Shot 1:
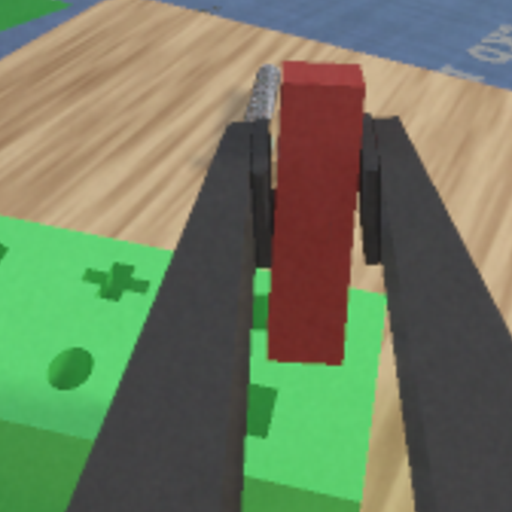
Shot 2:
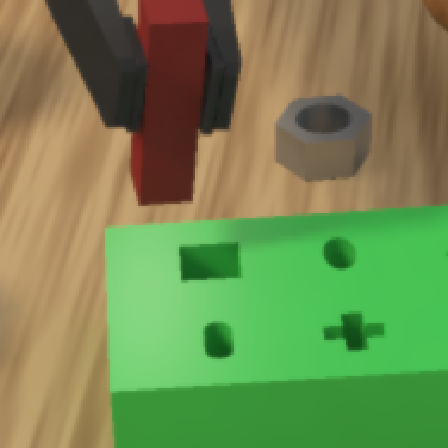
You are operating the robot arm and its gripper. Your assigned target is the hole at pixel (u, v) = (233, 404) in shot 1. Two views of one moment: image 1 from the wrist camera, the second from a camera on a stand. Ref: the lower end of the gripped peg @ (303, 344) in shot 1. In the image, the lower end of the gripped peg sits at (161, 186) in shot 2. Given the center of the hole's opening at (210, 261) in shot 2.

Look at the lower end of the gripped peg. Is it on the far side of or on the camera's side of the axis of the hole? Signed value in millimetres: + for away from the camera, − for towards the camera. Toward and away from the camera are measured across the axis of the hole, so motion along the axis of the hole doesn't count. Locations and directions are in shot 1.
-3.2

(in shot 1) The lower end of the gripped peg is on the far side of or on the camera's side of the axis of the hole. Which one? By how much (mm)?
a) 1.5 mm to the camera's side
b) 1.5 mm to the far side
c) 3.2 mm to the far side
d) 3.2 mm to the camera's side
d

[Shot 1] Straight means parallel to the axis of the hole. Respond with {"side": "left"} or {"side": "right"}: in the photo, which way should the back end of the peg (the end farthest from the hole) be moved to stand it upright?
{"side": "right"}

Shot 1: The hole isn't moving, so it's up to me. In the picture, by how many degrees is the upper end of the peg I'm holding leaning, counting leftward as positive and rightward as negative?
5°

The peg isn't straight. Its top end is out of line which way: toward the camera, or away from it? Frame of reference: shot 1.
away

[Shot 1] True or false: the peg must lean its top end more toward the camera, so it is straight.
True

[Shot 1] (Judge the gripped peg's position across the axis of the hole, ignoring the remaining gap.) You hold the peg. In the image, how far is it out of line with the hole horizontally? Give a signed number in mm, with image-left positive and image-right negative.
-7.2 mm

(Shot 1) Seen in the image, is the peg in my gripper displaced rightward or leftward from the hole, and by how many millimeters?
Rightward, 7.2 mm
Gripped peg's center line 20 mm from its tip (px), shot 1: (314, 186)
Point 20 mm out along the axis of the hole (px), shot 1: (254, 269)
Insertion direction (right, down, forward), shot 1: [-0.11, 0.90, 0.42]
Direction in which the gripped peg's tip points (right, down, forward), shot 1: [-0.04, 0.95, 0.31]
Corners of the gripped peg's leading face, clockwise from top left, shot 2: (129, 171), (182, 167), (192, 202), (138, 206)
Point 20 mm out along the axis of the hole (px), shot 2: (206, 155)
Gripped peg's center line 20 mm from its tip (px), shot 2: (168, 81)
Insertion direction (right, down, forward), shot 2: [0.06, 0.72, 0.69]
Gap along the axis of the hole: 13.1 mm
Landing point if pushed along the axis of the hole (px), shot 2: (164, 254)
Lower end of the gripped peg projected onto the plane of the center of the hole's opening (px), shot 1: (288, 431)

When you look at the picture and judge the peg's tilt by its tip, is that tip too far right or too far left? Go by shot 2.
The tip is too far left.
